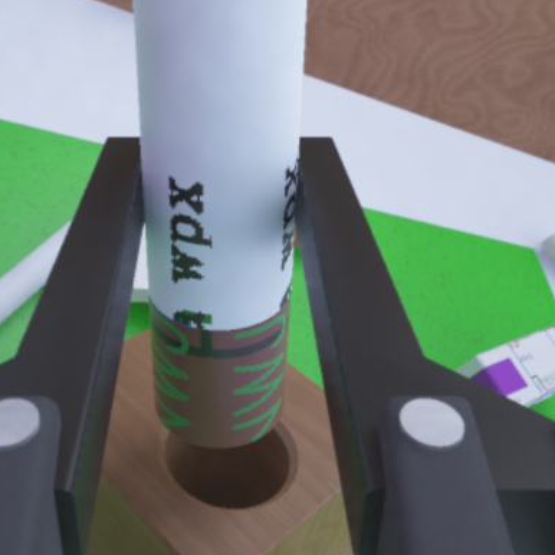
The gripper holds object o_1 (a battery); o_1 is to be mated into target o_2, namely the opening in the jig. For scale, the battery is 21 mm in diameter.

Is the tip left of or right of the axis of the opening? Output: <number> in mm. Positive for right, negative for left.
-2.9

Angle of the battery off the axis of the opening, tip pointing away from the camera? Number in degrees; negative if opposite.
1.3

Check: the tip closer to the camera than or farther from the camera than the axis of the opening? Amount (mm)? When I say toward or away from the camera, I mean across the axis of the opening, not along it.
2.6 mm closer

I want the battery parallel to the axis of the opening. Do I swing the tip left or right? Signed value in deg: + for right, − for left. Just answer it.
-7.3
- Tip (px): (219, 397)
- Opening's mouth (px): (228, 448)
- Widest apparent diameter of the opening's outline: 127 px
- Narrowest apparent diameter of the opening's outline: 99 px
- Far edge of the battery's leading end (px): (228, 353)
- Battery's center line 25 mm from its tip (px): (219, 269)
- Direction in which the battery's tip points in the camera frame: [0.00, 0.89, 0.45]
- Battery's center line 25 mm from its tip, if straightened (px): (241, 270)
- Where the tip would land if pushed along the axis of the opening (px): (209, 457)
